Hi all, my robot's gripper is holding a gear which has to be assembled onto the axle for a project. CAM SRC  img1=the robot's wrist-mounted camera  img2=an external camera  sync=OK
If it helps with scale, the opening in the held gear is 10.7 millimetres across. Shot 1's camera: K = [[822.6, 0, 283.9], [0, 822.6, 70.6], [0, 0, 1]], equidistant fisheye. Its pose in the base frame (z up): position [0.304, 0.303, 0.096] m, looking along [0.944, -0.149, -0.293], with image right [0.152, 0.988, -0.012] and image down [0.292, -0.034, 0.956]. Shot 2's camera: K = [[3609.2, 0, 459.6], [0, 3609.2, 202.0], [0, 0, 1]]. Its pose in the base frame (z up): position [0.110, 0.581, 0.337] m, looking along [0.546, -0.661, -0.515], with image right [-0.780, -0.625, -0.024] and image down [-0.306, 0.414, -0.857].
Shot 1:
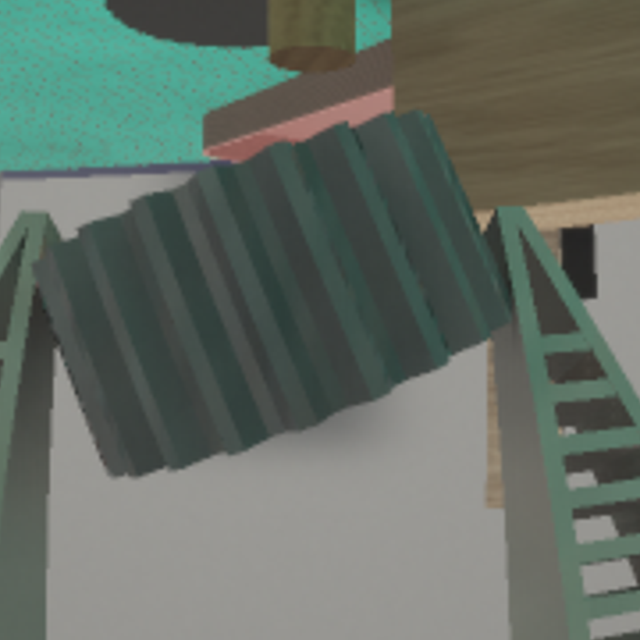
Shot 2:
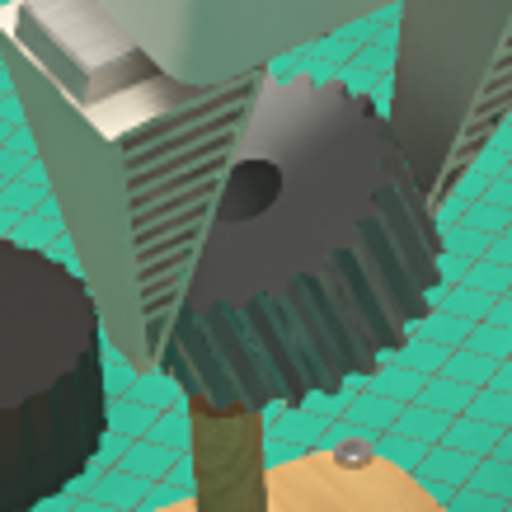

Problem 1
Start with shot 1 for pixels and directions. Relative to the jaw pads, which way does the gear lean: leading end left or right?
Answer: left
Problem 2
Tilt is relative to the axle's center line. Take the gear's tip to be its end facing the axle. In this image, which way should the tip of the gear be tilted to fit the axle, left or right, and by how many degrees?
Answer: Right, 23 degrees
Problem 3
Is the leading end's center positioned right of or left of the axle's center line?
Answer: left
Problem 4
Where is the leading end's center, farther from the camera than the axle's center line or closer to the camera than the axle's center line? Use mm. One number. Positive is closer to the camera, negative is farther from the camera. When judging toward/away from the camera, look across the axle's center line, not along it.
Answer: 7.0
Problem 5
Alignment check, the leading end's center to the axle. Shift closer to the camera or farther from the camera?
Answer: farther
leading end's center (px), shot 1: (234, 202)
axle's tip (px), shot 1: (311, 59)
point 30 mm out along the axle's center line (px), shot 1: (310, 338)
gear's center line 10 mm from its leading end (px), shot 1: (272, 298)
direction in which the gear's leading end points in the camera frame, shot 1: [-0.37, -0.89, 0.27]
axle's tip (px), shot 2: (224, 397)
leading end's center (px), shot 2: (296, 290)
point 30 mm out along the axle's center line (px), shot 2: (210, 205)
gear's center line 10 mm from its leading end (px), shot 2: (270, 241)
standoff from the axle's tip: 16.8 mm
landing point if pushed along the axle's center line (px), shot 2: (302, 396)
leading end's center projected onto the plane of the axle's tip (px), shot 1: (238, 37)
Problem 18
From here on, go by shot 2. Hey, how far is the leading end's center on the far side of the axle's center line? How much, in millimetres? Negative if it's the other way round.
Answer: -0.9
